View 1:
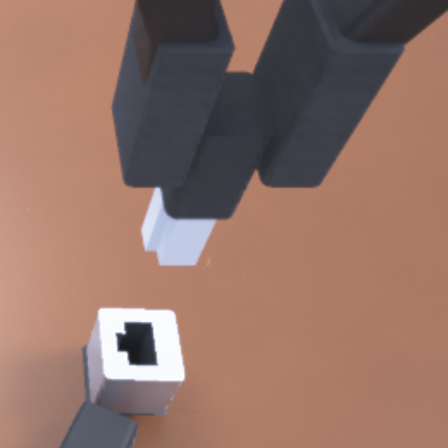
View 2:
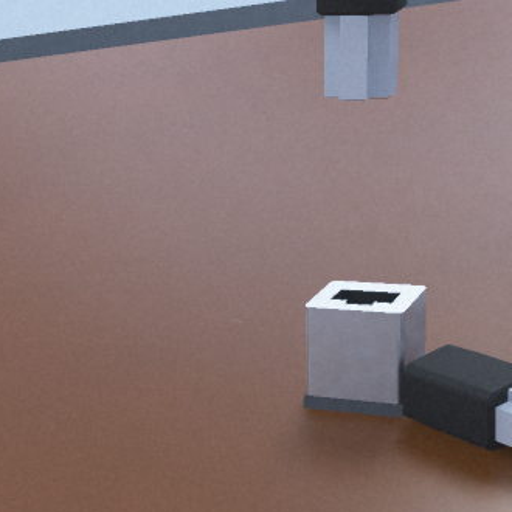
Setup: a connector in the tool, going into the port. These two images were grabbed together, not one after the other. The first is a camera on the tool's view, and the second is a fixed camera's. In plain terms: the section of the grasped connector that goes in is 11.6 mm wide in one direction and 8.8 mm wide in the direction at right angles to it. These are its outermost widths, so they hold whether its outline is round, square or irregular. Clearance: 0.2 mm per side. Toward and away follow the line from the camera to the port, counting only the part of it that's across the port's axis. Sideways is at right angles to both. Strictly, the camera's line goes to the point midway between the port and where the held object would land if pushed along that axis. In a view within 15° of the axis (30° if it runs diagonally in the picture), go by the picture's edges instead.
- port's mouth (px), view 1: [140, 343]
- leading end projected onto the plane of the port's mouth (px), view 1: [129, 342]
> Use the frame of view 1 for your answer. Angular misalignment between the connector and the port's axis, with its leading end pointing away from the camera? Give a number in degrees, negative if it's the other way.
2
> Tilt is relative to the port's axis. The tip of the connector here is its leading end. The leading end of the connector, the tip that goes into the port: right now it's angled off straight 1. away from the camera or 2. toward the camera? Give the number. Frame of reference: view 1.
1
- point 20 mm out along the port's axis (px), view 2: [365, 194]
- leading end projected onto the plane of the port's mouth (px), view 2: [362, 300]
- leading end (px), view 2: [360, 95]
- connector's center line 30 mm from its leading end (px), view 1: [218, 126]
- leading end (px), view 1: [172, 240]
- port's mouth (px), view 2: [366, 296]
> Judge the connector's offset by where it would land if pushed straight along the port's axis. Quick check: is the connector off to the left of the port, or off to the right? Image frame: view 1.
It's off to the left.
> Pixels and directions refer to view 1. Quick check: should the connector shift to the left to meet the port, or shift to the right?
It should shift to the right.
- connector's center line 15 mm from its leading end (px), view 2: [361, 10]
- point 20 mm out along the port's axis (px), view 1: [161, 296]
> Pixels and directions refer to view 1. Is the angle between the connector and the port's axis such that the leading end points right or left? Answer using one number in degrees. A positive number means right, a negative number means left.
0
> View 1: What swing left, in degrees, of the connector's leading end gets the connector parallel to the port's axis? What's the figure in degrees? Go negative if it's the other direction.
0
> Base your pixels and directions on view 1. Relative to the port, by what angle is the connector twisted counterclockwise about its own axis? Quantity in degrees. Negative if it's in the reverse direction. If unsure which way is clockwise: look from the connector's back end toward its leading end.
2
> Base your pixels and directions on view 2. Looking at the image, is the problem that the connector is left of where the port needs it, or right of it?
It's left of it.
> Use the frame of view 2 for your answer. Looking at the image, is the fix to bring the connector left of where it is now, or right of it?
The fix is to bring it right.
